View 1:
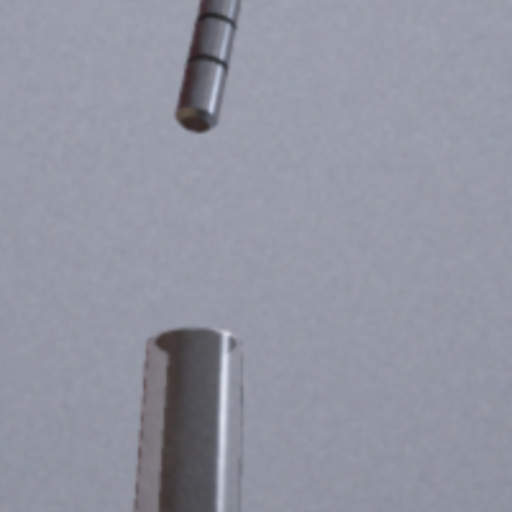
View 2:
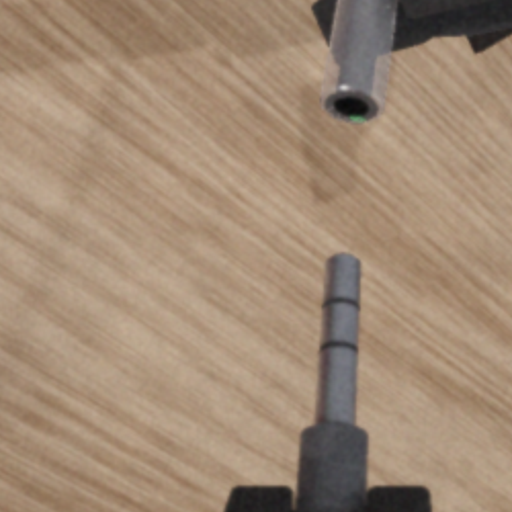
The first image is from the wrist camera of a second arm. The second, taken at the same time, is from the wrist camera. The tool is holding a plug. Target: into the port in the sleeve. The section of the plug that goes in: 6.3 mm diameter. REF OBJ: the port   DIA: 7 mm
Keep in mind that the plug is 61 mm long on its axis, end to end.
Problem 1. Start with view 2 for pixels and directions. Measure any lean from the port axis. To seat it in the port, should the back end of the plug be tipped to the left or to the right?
left
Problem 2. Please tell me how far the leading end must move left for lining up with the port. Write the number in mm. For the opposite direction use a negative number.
2.7
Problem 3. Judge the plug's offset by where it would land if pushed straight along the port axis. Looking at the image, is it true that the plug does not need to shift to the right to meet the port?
Yes
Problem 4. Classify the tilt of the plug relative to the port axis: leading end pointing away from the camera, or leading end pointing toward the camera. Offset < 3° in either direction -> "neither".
Away
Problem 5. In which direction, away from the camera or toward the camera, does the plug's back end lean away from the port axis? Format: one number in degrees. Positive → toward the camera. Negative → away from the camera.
6
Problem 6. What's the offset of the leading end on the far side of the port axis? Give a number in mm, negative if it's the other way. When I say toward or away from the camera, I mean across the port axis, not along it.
3.3
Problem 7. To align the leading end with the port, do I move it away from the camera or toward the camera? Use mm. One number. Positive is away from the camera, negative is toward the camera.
-3.3
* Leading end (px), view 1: (195, 124)
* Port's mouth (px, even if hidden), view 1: (195, 343)
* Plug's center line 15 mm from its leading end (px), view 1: (213, 38)
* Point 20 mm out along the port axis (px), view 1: (202, 199)
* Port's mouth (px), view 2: (351, 106)
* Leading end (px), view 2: (343, 258)
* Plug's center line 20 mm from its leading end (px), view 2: (337, 370)
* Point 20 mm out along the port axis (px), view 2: (337, 199)
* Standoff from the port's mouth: 29.6 mm
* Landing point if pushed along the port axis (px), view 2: (363, 118)
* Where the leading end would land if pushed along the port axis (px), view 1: (184, 332)
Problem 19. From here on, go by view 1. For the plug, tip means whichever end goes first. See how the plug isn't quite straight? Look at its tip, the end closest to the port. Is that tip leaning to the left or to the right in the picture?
Left
